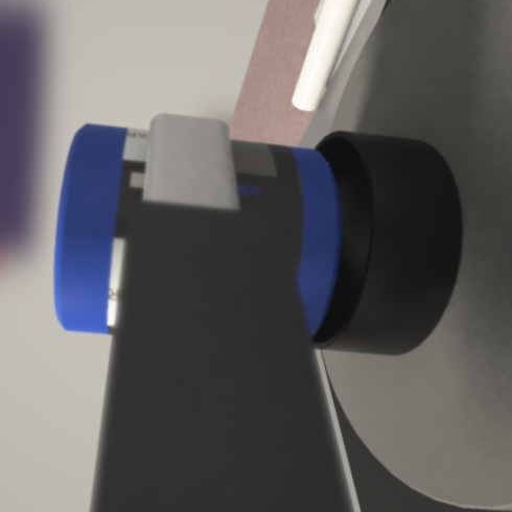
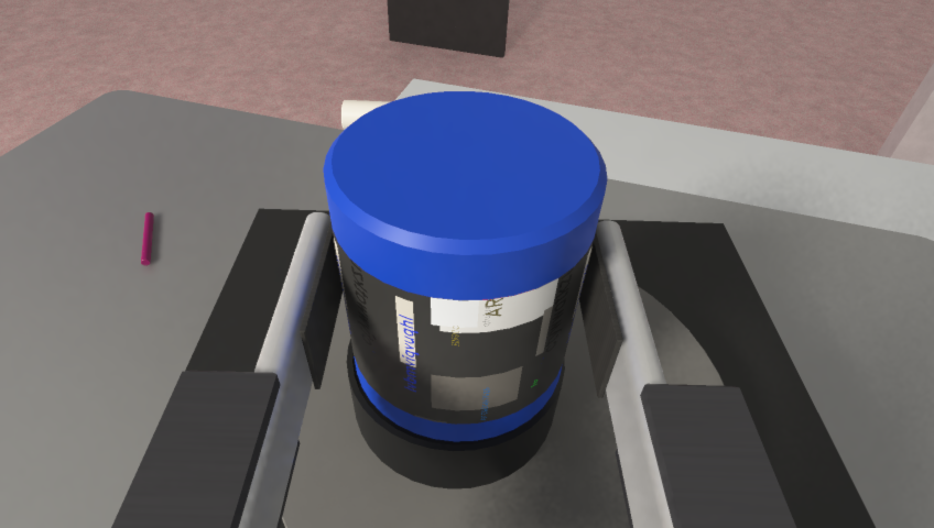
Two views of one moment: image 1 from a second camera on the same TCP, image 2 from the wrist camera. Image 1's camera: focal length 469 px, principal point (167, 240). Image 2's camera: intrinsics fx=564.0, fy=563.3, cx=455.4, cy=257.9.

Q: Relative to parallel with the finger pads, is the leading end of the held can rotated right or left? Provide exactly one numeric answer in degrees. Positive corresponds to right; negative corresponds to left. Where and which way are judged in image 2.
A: 0
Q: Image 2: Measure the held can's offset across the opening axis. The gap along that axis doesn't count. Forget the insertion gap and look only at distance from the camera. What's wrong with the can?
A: Too close to the camera.
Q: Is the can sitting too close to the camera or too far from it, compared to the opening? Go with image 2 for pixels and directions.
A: Too close
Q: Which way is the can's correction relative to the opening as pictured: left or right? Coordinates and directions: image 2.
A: Left
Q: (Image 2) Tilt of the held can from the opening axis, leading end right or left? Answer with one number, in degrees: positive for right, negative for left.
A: 0
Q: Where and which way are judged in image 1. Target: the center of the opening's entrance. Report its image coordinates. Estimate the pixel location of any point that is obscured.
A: (319, 239)
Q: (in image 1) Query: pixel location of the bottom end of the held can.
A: (300, 249)
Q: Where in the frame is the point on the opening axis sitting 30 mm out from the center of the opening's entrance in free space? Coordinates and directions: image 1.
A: (230, 230)
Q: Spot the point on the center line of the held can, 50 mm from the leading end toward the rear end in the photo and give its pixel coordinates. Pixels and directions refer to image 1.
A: (144, 234)
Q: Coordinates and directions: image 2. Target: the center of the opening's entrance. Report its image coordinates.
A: (456, 350)
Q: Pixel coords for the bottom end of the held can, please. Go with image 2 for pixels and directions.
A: (458, 351)
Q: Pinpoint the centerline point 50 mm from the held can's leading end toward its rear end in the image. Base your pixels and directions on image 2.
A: (463, 228)
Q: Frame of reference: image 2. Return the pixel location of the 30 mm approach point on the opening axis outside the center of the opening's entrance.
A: (458, 287)
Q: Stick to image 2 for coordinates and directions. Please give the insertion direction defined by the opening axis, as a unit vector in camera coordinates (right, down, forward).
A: [-0.02, 0.73, 0.68]
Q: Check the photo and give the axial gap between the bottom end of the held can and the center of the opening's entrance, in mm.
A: 8.0 mm
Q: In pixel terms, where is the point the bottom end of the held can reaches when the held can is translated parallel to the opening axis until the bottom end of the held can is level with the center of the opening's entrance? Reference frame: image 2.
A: (457, 366)
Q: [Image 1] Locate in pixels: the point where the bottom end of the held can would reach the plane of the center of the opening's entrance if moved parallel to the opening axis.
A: (324, 252)
